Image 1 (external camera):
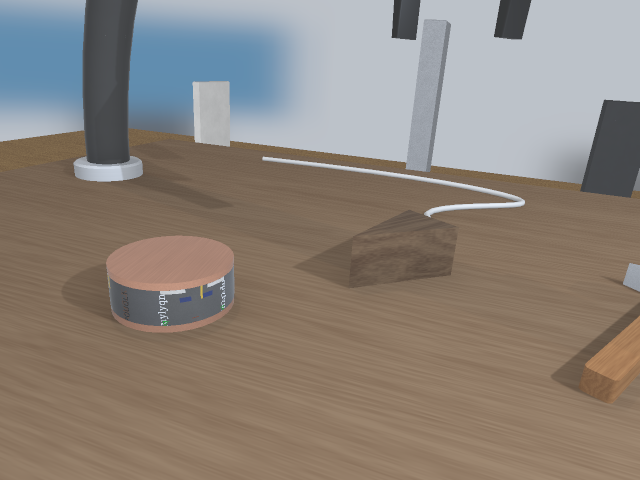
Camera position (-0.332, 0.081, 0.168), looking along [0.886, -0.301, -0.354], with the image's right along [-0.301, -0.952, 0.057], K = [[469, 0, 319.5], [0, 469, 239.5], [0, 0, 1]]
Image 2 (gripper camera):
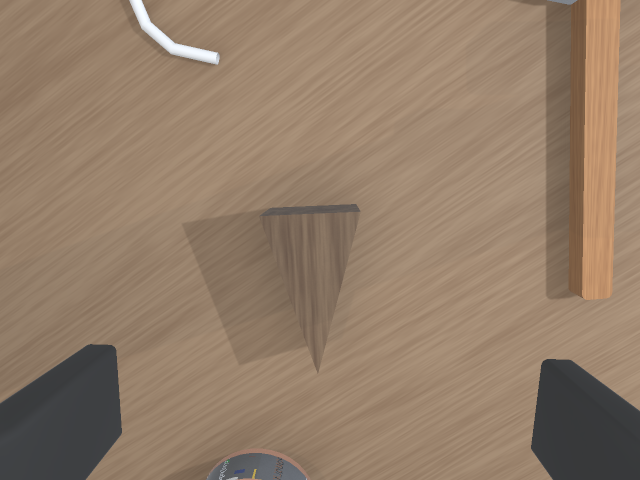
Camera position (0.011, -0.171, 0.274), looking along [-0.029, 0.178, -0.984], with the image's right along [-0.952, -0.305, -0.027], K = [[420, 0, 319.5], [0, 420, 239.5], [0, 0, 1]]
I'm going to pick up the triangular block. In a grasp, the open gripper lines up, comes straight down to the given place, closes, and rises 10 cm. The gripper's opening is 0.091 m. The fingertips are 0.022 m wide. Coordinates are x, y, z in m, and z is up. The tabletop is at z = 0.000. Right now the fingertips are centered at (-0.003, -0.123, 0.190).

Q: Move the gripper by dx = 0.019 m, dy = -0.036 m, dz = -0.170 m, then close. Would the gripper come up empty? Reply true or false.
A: true

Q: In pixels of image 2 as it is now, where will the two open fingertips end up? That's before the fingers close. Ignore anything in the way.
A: (242, 179) and (394, 182)
